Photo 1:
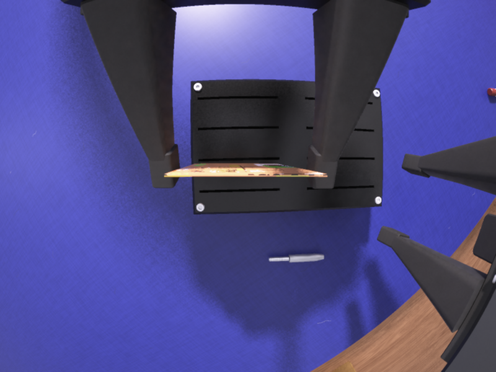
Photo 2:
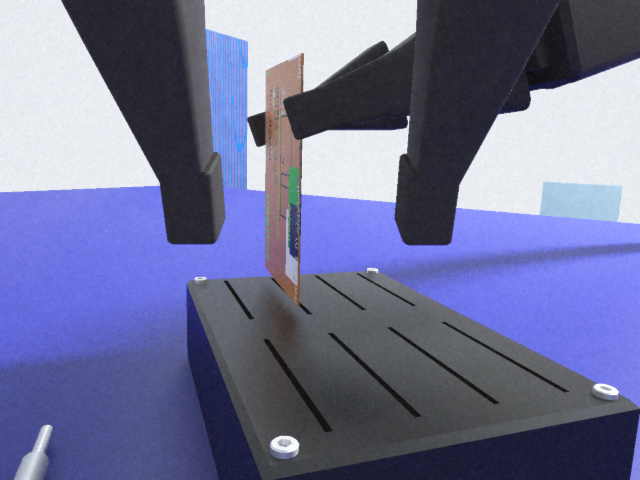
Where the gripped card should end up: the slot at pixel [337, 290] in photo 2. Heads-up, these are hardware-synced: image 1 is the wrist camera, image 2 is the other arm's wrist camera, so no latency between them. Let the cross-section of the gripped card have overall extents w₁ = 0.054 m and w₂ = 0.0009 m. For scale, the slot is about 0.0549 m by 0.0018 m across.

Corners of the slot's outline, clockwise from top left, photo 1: (198, 127), (278, 126), (278, 128), (198, 130)

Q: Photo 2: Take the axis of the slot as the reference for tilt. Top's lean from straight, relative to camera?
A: 2.3° toward the camera.

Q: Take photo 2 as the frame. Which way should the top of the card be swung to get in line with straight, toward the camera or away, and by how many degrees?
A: Away from the camera, 2.3°
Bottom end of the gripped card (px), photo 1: (236, 164)
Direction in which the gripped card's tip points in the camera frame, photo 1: [-0.09, -0.13, 0.99]

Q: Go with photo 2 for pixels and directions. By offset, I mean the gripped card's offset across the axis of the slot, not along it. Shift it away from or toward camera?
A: Away
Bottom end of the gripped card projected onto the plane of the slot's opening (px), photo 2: (280, 293)
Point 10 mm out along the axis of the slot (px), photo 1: (238, 125)
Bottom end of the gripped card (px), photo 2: (280, 284)
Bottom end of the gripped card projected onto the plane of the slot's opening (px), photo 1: (236, 163)
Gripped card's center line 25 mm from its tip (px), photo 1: (238, 165)
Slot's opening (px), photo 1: (238, 127)

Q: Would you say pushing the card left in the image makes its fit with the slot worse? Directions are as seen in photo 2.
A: Yes

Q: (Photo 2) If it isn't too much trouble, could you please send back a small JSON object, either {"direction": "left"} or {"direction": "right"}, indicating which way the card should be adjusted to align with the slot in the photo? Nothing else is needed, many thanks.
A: {"direction": "right"}

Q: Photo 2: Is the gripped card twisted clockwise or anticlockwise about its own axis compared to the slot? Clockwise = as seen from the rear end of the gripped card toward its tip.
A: Clockwise

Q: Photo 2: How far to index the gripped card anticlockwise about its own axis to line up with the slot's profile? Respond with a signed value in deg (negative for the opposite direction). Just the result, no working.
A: 1.5
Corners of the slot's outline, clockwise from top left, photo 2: (314, 275), (317, 275), (366, 309), (361, 309)
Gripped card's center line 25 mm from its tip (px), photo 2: (280, 224)
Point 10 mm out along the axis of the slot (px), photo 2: (338, 267)
